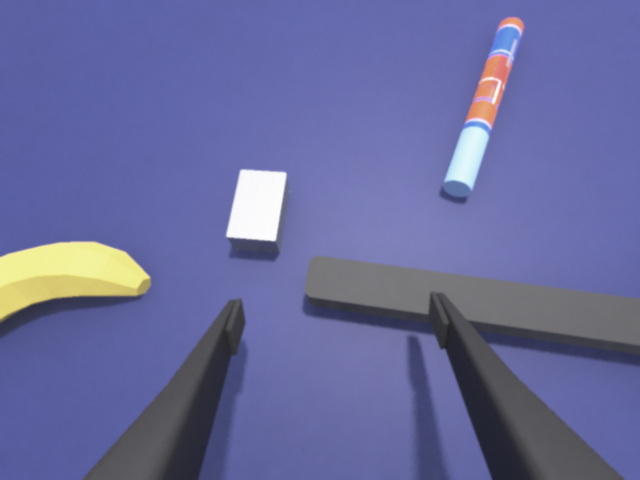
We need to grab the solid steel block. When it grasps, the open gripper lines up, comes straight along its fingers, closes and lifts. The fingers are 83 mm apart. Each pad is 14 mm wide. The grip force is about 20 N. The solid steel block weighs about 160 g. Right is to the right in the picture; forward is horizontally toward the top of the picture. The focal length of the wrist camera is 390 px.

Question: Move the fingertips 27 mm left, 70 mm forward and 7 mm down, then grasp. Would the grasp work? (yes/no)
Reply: no
